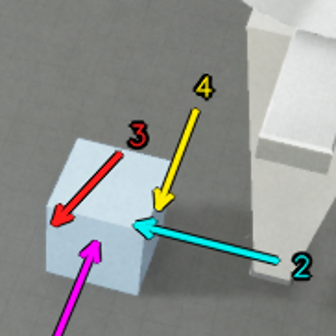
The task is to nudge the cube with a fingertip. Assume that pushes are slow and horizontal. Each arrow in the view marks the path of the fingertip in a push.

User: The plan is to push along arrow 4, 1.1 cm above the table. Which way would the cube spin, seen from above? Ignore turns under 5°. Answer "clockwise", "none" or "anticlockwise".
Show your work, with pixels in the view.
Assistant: The push goes from (195, 111) to (158, 207).
In the view, it goes mostly down.
The center of mass is at (107, 217). Projected to the push's height, it's at (107, 222).
The push's line passes right of the center of mass.
Pushing down, right of the center of mass, turns it clockwise.
Answer: clockwise
